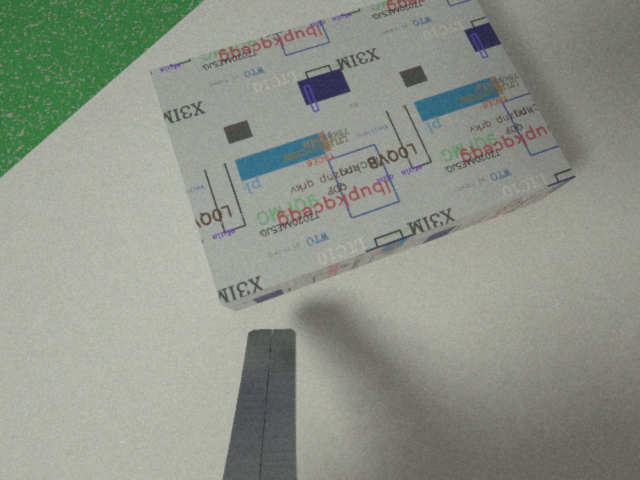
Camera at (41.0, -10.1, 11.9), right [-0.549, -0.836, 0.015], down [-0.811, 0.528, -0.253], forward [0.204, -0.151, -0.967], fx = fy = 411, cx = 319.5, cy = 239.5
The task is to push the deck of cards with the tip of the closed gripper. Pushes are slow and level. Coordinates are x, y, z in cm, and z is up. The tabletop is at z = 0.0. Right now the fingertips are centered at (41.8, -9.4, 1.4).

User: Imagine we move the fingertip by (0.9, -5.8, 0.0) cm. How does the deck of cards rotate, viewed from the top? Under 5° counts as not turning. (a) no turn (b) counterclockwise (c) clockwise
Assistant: b

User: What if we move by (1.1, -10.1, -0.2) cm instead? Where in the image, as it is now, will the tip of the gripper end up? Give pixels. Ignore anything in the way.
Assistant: (545, 109)
